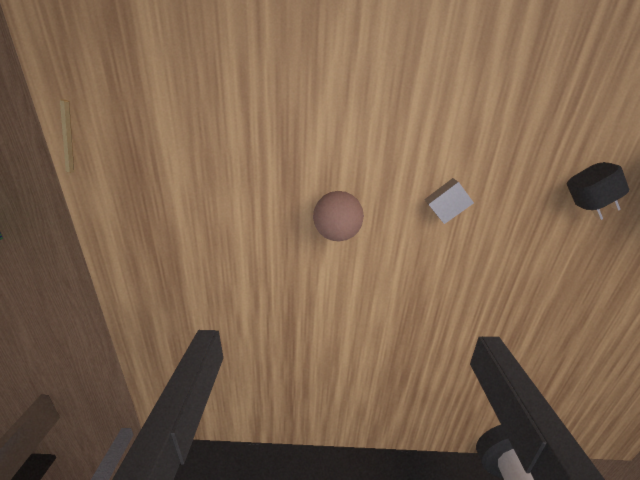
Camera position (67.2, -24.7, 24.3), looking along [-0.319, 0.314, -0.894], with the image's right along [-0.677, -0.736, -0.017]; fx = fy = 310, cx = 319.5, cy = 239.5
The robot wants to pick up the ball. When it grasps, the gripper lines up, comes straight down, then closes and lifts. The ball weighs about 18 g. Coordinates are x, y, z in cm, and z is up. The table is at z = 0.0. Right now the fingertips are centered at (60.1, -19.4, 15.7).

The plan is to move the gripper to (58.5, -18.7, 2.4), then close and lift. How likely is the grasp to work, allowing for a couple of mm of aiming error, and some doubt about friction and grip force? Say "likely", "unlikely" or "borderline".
borderline
